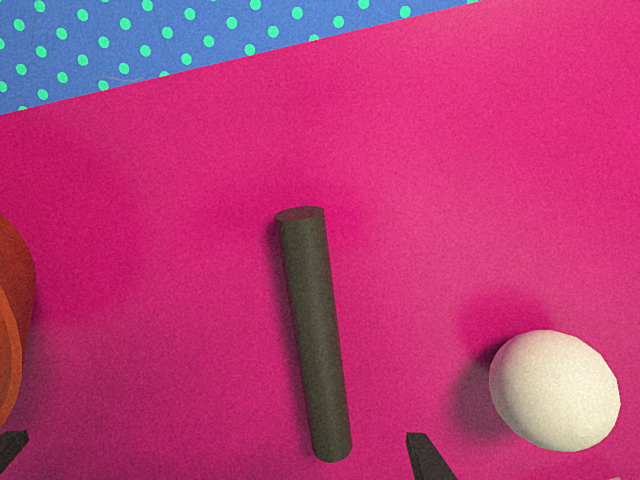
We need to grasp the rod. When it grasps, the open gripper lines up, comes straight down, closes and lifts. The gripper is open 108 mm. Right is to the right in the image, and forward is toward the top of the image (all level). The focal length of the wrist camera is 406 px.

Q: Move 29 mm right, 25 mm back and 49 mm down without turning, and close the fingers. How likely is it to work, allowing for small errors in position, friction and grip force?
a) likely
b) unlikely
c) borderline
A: b
